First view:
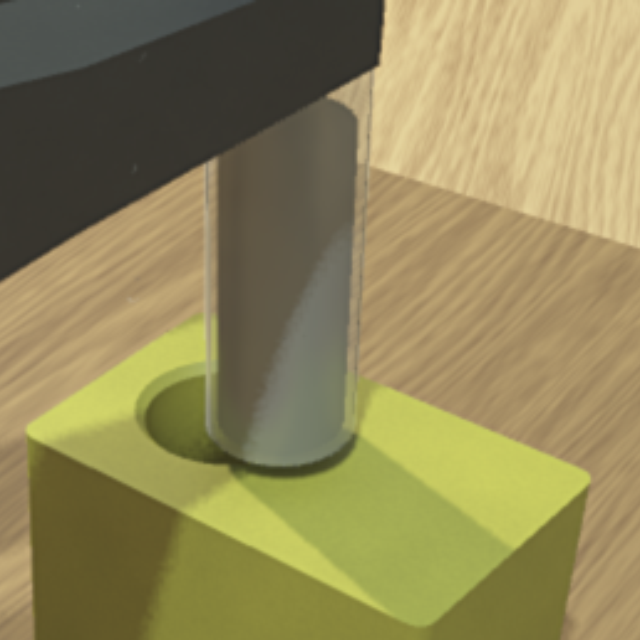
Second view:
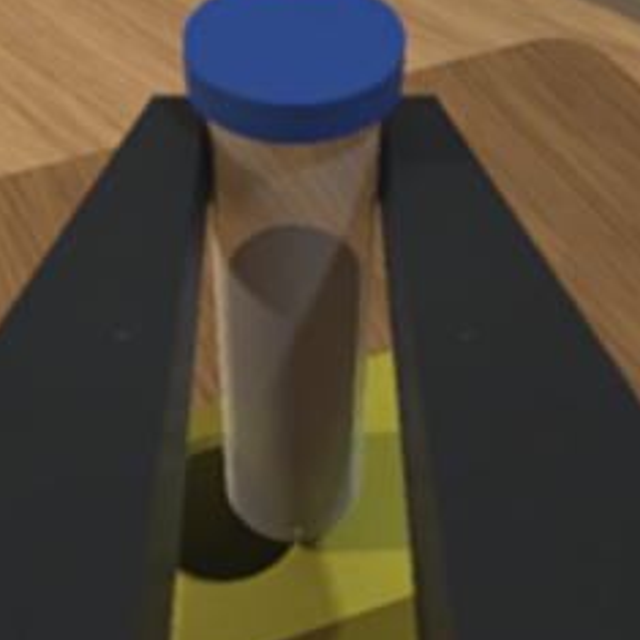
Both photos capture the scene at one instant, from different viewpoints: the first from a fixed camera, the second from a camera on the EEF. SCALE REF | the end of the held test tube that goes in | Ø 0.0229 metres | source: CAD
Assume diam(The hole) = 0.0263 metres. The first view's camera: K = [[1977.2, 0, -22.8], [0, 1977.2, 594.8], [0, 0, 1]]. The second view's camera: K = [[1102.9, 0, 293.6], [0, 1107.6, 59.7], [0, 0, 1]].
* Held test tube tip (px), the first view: (280, 425)
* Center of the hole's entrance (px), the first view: (227, 410)
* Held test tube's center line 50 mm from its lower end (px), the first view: (287, 133)
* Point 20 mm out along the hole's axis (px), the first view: (232, 302)
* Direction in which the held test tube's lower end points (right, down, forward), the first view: [0.08, 0.75, 0.65]
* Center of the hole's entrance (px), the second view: (227, 504)
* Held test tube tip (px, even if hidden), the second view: (293, 481)
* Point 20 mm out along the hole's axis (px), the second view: (223, 428)
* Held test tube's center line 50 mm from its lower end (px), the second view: (294, 278)
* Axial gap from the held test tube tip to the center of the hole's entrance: 3.1 mm
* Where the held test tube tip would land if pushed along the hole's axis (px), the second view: (293, 492)
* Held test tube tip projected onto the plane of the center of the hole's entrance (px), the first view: (279, 442)
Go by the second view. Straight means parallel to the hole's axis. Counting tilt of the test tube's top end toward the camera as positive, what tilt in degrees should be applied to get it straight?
-2°
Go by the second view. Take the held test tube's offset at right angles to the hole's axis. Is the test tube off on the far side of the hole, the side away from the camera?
Yes
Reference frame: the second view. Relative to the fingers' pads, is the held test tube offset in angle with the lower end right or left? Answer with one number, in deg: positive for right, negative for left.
0
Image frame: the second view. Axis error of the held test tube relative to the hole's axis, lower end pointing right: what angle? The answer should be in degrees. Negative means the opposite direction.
0
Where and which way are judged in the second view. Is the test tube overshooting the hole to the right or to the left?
right
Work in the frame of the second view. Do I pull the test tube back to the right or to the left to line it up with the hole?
left
